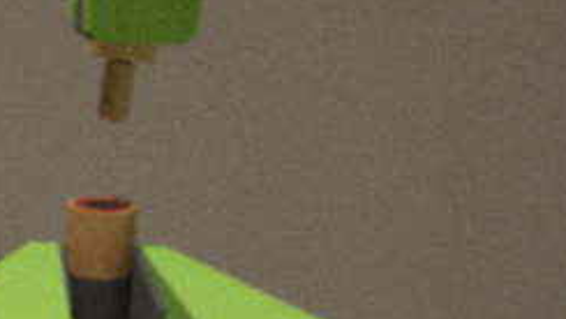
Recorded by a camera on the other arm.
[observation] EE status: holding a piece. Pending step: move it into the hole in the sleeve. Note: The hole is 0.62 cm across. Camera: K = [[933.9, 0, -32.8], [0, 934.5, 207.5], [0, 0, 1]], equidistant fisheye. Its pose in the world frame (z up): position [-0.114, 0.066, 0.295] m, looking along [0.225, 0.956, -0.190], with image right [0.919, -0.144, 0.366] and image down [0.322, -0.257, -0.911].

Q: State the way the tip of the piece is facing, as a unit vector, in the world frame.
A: [0.26, -0.05, -0.97]

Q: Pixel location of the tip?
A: (112, 120)

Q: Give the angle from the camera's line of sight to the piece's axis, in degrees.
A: 85.2°

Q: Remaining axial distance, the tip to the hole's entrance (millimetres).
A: 16 mm

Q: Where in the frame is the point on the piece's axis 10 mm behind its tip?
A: (119, 64)

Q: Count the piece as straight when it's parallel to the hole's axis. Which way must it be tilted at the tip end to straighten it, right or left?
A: right

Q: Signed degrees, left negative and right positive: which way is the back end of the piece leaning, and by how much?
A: +4.4°

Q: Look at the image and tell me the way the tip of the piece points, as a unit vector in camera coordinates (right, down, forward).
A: [-0.11, 0.97, 0.19]

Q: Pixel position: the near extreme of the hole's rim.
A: (102, 209)

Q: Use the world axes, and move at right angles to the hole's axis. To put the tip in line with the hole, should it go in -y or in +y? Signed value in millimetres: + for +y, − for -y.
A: 1

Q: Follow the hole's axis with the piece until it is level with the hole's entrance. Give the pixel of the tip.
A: (107, 206)

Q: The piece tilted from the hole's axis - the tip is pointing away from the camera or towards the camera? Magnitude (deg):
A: towards, 4.3°

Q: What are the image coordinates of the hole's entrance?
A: (102, 204)

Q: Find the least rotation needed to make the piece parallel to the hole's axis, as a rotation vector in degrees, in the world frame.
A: [3, -6, 1]

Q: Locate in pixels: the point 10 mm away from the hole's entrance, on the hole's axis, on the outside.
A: (106, 150)
